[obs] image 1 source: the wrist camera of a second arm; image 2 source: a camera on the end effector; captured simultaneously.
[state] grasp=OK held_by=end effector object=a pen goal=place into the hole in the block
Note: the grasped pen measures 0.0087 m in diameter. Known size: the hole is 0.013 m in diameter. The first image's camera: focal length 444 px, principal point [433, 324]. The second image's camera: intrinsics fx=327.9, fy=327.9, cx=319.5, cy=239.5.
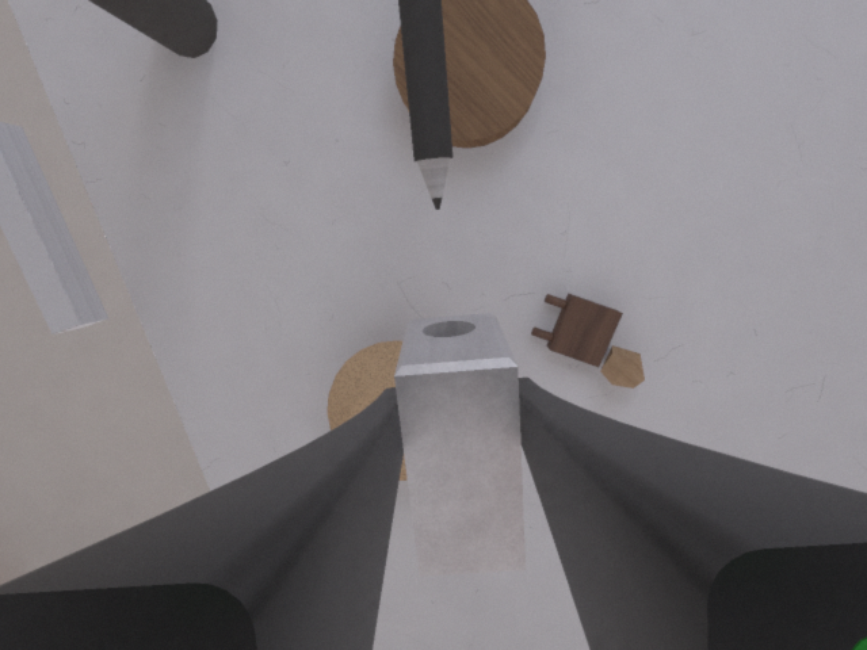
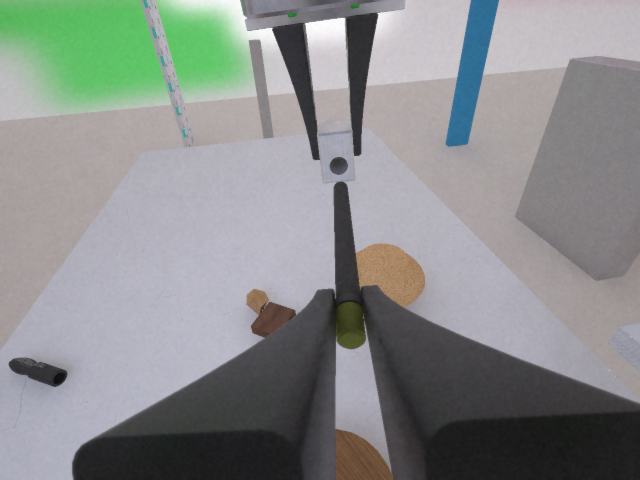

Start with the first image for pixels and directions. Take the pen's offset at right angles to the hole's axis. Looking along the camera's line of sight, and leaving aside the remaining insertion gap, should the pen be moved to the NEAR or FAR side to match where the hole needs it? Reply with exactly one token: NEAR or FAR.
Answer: NEAR
